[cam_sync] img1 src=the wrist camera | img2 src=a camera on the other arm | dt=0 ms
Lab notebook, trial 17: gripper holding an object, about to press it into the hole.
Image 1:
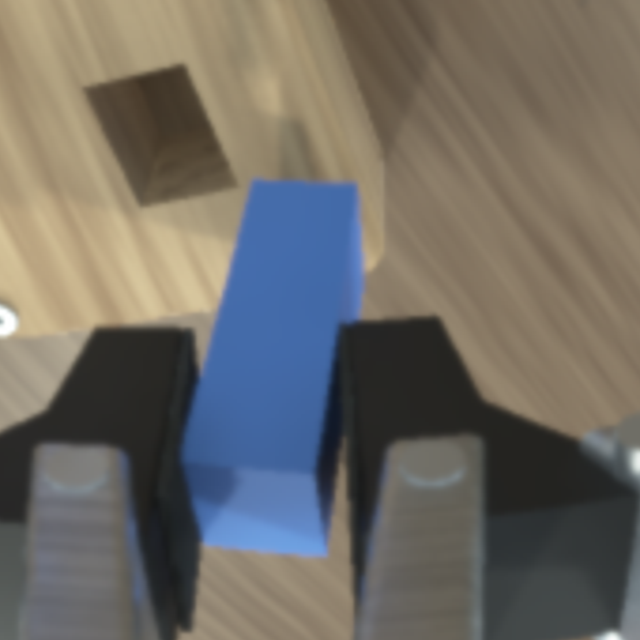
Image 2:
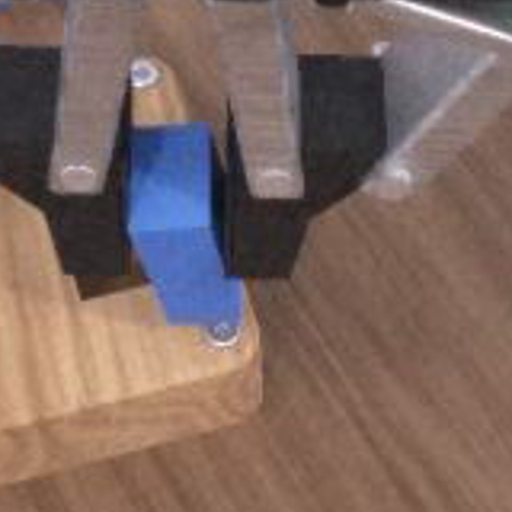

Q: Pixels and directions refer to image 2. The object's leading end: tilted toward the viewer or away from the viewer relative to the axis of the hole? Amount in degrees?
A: 8° away
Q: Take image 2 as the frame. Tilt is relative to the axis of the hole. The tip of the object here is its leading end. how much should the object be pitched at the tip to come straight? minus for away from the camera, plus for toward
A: +8°
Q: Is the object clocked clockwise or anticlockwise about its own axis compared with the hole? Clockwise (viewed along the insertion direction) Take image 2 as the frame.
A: Clockwise
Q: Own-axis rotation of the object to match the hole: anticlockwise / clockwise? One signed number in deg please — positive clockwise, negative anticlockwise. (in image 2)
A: -16
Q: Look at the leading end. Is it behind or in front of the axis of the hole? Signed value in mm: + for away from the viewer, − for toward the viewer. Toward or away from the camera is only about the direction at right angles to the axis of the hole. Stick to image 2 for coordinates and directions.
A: -11
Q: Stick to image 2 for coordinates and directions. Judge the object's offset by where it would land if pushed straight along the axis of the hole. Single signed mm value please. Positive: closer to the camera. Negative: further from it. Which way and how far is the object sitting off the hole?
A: 11
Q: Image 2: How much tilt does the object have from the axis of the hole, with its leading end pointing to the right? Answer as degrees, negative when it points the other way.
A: +6
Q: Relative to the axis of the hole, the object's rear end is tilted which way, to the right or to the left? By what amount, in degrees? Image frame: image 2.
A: 6° left
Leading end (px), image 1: (309, 232)
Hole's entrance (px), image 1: (161, 138)
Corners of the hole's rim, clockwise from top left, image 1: (82, 87), (184, 62), (239, 187), (140, 208)
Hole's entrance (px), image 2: (106, 248)
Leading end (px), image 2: (206, 275)
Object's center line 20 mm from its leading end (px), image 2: (185, 220)
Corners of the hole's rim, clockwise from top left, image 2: (57, 214), (131, 196), (157, 282), (80, 301)
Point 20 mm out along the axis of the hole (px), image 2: (93, 173)
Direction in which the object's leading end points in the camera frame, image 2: [0.09, 0.36, 0.93]
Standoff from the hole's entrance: 5 mm
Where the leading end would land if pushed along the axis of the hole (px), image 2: (208, 294)
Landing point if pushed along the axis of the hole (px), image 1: (312, 202)
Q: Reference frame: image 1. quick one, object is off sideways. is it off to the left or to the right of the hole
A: to the right
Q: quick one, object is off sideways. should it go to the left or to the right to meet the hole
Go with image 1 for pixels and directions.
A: to the left
